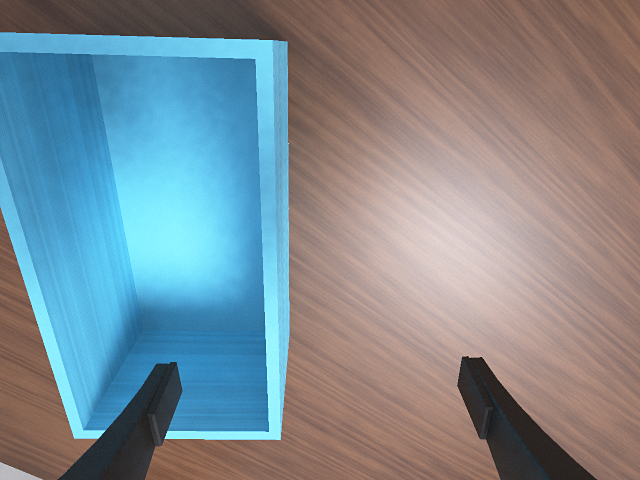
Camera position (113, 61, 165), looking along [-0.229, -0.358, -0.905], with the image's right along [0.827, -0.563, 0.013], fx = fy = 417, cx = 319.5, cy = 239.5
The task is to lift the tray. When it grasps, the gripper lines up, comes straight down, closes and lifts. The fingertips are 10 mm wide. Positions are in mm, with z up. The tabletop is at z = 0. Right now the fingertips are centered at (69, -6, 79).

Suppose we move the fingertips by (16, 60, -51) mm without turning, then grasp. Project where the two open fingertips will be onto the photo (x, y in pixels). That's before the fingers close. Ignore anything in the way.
(137, 121) and (372, 117)

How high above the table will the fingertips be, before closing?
28 mm

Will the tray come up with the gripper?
Yes.

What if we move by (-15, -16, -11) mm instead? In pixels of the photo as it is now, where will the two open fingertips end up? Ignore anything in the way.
(190, 403) and (427, 398)

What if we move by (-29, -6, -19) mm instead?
(142, 384) and (369, 379)

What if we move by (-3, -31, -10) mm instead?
(249, 419) and (485, 414)

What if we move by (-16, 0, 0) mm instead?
(136, 401) and (406, 396)

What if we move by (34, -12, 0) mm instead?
(309, 347) and (596, 341)

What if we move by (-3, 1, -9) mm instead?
(181, 356) and (439, 351)

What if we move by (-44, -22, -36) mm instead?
(161, 393) and (353, 389)
